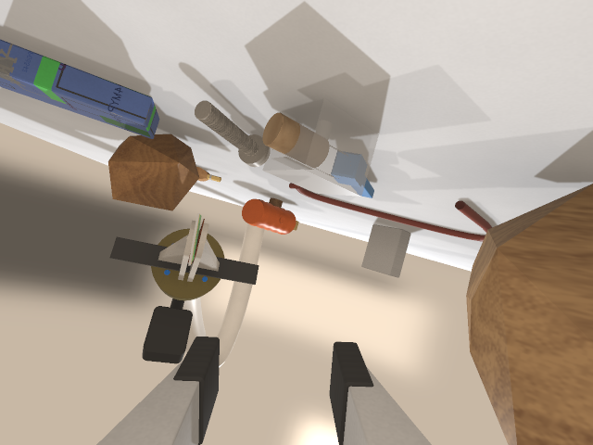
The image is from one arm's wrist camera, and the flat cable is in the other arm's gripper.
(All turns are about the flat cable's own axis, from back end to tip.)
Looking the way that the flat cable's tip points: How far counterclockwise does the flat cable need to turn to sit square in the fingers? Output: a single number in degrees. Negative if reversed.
4.0

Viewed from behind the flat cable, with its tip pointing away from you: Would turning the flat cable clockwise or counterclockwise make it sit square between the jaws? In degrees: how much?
4.0° counterclockwise

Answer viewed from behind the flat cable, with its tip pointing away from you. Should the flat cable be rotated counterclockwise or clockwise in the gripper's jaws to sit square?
Counterclockwise

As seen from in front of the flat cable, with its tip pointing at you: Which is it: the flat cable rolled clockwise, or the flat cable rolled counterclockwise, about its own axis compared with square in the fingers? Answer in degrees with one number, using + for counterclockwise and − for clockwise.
4.0
